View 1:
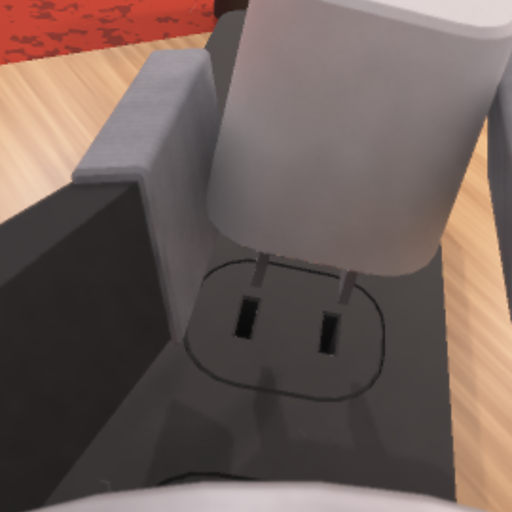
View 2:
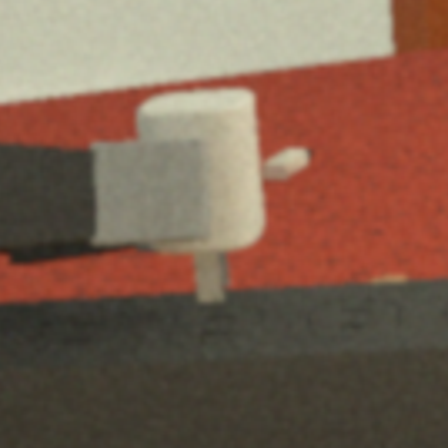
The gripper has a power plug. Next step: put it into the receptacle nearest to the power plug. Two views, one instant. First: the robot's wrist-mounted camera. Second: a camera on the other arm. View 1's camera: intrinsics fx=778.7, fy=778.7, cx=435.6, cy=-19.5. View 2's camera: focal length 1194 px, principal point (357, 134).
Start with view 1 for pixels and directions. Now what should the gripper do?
It's lined up and straight, so guide it straight in.
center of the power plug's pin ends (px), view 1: (301, 281)
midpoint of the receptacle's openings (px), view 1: (288, 324)
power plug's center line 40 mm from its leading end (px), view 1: (370, 49)
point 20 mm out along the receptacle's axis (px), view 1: (319, 222)
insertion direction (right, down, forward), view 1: [-0.29, 0.89, 0.36]
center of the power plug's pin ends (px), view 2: (214, 293)
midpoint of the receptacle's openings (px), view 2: (217, 325)
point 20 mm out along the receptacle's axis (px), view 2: (210, 253)
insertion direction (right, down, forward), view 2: [0.07, 0.98, 0.18]
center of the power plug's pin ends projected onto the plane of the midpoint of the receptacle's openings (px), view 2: (217, 325)
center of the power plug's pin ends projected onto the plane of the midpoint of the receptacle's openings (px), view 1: (288, 324)
